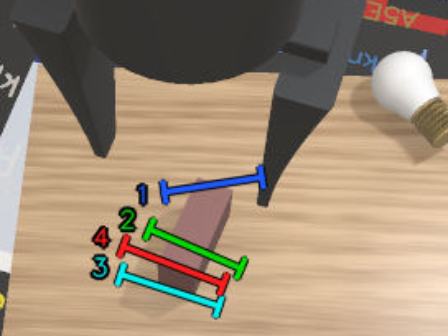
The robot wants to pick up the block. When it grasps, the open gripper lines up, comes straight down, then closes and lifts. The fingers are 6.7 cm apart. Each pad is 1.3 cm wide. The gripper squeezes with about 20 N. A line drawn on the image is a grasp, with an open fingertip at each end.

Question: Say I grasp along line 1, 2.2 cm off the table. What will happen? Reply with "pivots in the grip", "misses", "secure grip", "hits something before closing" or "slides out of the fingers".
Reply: slides out of the fingers
